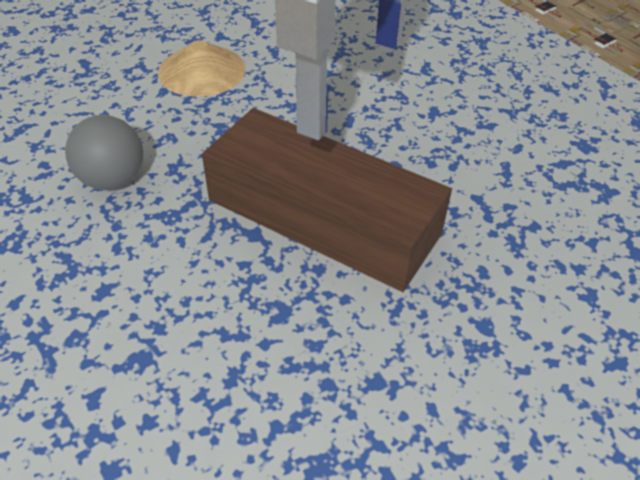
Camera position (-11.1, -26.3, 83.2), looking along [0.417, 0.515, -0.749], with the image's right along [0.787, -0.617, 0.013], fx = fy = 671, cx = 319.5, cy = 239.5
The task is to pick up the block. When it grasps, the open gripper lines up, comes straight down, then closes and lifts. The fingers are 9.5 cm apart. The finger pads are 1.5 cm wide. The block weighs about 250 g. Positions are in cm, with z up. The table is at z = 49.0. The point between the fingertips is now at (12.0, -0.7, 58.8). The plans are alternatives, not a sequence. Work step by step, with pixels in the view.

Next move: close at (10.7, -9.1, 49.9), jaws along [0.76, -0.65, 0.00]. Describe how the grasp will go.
Open fingertips: (340, 267) and (488, 273)
Their height above the table: 0.9 cm
Way in: clear.
The fingers overlap it by 3.5 cm from their tips.
They only catch its edge, so the first finger pushes it aside.
Answer: A finger catches its edge, and pushes it aside.

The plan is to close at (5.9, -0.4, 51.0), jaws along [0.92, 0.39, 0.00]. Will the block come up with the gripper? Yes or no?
Open fingertips: (234, 261) and (308, 171)
Their height above the table: 2.0 cm
Way in: a finger hits the block at (300, 140).
Answer: No

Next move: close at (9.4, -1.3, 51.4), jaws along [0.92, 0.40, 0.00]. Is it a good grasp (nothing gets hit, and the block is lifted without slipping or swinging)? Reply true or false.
Open fingertips: (288, 239) and (354, 152)
Their height above the table: 2.4 cm
Way in: clear.
The fingers overlap it by 2.0 cm from their tips.
Width at the pads: 5.9 cm
Once gripped, the pads press on it head-on.
Weight: about 250 g
Center of mass: (323, 194), 0.2 cm horizontally from the middle of where it's gripped
The pads can hold that.
Answer: true

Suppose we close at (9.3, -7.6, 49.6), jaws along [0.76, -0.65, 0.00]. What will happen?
Open fingertips: (308, 267) and (455, 273)
Their height above the table: 0.6 cm
Way in: clear.
The fingers overlap it by 3.9 cm from their tips.
They meet a corner or a slope.
That's too steep for friction to hold.
Answer: It slips out as the fingers close.

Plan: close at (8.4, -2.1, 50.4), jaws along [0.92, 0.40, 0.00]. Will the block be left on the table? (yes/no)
Open fingertips: (283, 265) and (350, 174)
Their height above the table: 1.4 cm
Way in: clear.
The fingers overlap it by 3.0 cm from their tips.
Width at the pads: 5.9 cm
Once gripped, the pads press on it head-on.
Weight: about 250 g
Center of mass: (323, 194), 0.4 cm horizontally from the middle of where it's gripped
The pads can hold that.
Answer: no

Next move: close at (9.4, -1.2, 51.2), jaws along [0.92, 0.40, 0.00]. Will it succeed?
Open fingertips: (287, 240) and (353, 153)
Their height above the table: 2.2 cm
Way in: clear.
The fingers overlap it by 2.2 cm from their tips.
Width at the pads: 5.9 cm
Once gripped, the pads press on it head-on.
Weight: about 250 g
Center of mass: (323, 194), 0.1 cm horizontally from the middle of where it's gripped
The pads can hold that.
Answer: Yes.
